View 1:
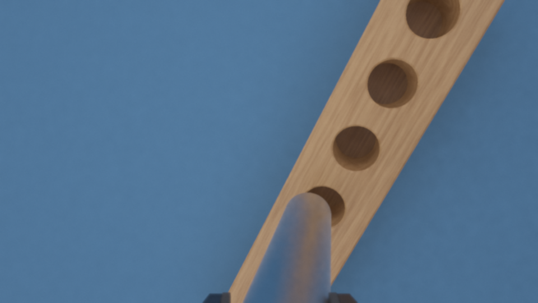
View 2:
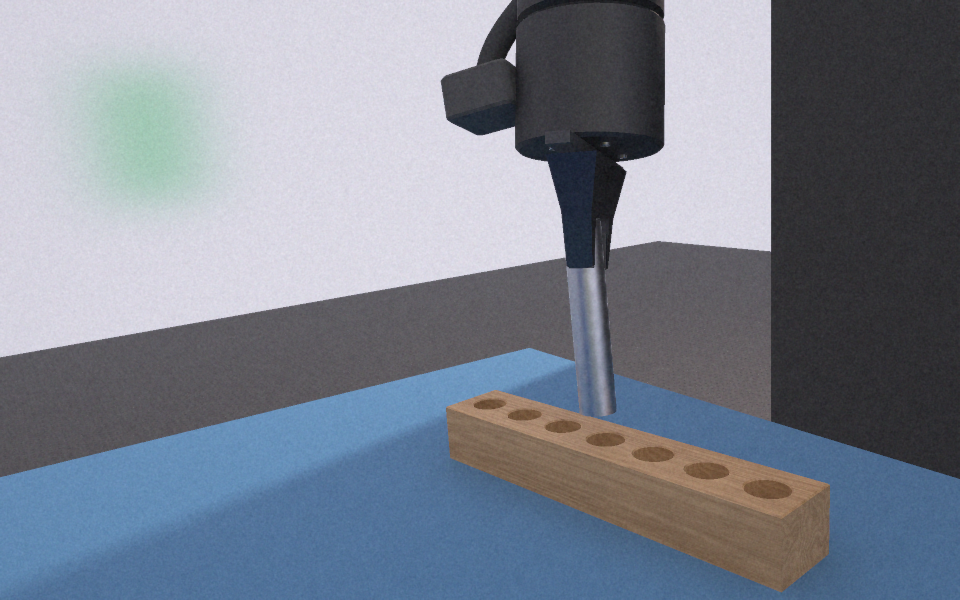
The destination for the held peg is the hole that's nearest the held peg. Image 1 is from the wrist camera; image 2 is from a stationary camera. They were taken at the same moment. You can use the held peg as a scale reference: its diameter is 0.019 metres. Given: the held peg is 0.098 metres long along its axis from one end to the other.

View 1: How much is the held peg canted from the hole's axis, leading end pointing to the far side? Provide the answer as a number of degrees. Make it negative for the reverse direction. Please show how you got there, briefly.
If it were straight, the held peg would be seen about 21° from end-on
It's seen about 17° from end-on
Its back end leans 21 - 17 = 4° to the near side, so its leading end points to the far side
=> 4

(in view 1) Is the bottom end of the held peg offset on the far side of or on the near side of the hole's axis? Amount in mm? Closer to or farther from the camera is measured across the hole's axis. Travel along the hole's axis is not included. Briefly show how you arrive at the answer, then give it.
View 1: leading end at [307, 215], hole at [322, 208]
View 2: leading end at [598, 411], hole at [605, 438]
Let g be the gap along the axis, d the offset away from view 1's camera, and s the offset to the right in view 1
s ≈ -5.1 mm
In view 1 it looks 4.4 mm out along the axis: 0.33 g + 0.94 d + 0.04 s = 4.4
In view 2 it looks 14.0 mm out along the axis: 0.93 g - 0.18 d + 0.32 s = 14.0
Solving: g = 16.6 mm, d = -0.9 mm
=> near side, 0.9 mm

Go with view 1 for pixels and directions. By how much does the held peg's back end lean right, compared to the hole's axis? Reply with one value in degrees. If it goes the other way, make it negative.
2

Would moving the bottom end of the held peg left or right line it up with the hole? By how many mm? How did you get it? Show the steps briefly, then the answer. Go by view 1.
Leading end at [307, 215], hole at [322, 208]
Gap along the axis ≈ 16.7 mm
Pushed straight in, it lands at [312, 202]
Its miss has a component of 11.6 px left
Scale that way ≈ 2.25 px/mm
Offset = 11.6 / 2.25 = 5.2 mm
=> right, 5.2 mm
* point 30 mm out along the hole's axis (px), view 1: [316, 233]
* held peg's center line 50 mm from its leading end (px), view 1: [296, 266]
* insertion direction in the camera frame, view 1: [0.22, -0.18, 0.96]
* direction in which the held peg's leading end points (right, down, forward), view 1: [0.16, -0.12, 0.98]
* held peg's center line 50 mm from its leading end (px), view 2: [589, 315]
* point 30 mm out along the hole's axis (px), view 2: [603, 383]
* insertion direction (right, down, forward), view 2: [0.07, 0.98, 0.20]
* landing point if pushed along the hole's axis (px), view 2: [599, 441]

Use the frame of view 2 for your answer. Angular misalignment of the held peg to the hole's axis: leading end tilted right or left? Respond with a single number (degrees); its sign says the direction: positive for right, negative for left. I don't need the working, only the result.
2

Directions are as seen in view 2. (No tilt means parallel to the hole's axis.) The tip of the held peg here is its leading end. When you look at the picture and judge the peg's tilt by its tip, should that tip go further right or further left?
The tip should go further left.
